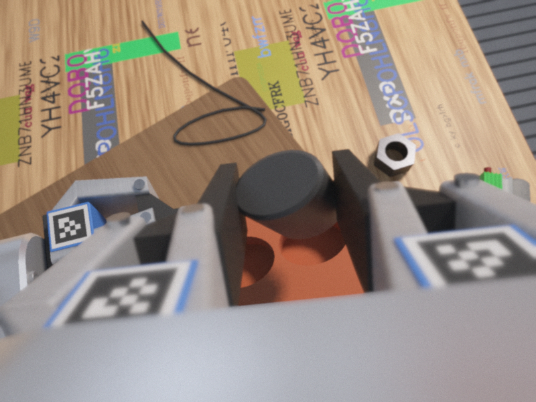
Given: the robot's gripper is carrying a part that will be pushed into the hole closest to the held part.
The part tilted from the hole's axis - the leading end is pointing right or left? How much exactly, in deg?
Right, 13.1 degrees

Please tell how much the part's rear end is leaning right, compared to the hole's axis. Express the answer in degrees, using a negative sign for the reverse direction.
-13.1

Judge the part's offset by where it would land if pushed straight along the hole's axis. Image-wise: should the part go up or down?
Down

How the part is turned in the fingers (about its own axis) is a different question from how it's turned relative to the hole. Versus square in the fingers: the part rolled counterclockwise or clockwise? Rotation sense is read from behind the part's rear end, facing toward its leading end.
Counterclockwise

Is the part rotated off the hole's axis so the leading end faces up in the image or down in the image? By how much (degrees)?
Up, 4.7 degrees

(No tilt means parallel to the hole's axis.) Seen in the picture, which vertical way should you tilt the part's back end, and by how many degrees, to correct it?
Up, 4.7°

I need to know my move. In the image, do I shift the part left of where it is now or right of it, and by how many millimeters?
Right of it, 1 mm

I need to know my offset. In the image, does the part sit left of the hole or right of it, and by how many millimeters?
Left of it, 1 mm
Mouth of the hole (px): (313, 239)
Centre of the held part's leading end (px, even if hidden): (308, 211)
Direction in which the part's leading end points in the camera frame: [0.34, 0.23, 0.91]

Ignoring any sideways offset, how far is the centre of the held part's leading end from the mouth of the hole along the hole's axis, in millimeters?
Hard to tell when looking along the axis: about 15 to 32 mm. A look from the side would settle it.
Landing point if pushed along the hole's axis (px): (310, 231)
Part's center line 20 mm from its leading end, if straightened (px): (307, 191)
